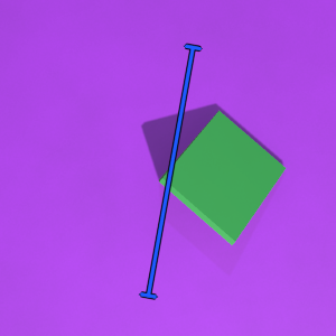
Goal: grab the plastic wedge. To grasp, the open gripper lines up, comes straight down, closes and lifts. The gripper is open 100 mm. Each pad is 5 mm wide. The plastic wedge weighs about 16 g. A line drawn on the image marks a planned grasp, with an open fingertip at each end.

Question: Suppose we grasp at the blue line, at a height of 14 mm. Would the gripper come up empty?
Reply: Yes
